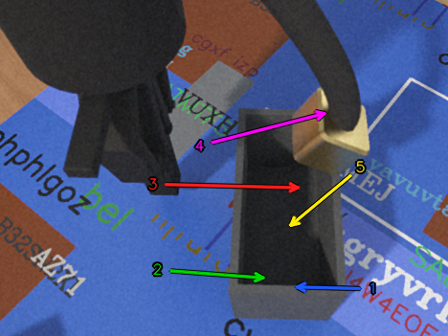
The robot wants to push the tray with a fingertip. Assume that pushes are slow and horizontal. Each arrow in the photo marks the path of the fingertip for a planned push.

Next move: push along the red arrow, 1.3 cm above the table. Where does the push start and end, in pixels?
From [165, 184] to [297, 187]

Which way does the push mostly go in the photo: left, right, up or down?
right

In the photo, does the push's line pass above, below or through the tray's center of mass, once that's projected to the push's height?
Above it

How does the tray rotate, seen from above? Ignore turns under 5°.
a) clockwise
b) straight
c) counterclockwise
a
